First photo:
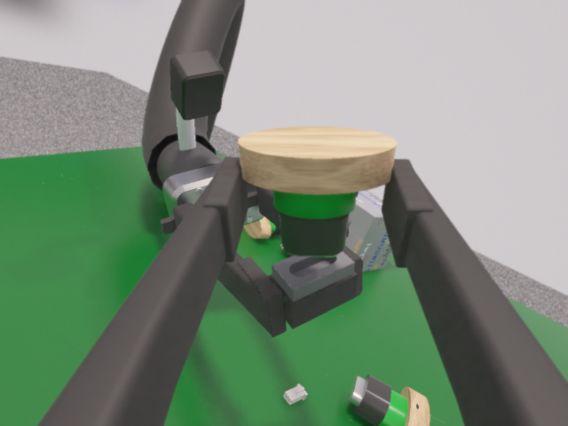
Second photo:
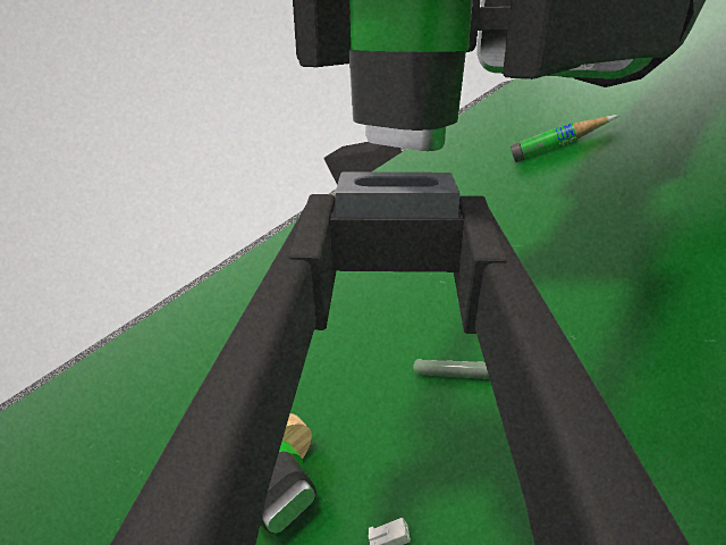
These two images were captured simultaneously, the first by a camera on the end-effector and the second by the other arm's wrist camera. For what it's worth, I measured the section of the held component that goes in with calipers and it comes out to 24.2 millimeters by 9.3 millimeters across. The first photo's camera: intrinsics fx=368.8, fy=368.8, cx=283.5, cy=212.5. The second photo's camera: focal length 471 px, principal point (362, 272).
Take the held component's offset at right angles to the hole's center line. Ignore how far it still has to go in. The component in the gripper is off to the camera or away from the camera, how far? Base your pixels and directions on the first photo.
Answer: To the camera, 3 mm.
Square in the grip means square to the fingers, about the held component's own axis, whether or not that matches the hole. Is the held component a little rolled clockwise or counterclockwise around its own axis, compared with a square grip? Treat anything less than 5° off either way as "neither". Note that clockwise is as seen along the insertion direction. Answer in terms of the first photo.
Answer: neither
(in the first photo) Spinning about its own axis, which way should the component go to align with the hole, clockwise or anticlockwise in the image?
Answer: It should go anticlockwise.
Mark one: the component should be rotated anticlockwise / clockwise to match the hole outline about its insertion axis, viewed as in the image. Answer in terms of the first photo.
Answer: anticlockwise
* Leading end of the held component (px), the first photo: (312, 250)
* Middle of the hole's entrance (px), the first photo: (313, 263)
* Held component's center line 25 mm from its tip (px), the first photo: (314, 203)
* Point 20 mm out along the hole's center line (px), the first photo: (314, 228)
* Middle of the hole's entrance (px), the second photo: (396, 181)
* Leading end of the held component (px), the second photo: (404, 144)
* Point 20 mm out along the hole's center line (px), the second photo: (398, 109)
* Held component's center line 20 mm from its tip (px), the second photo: (406, 67)
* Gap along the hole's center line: 10 mm
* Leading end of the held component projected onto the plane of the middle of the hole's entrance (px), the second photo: (403, 179)
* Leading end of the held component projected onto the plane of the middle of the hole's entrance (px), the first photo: (312, 267)
